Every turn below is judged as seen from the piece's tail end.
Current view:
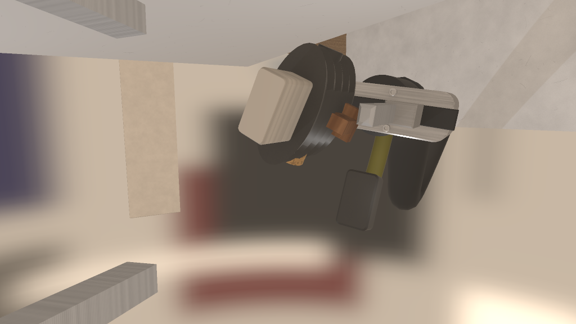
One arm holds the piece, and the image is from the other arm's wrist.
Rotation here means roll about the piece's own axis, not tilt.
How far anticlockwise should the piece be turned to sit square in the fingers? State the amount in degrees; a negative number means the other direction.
-17
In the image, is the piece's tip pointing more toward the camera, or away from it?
Toward
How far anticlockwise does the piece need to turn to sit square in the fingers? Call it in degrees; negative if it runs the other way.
-17
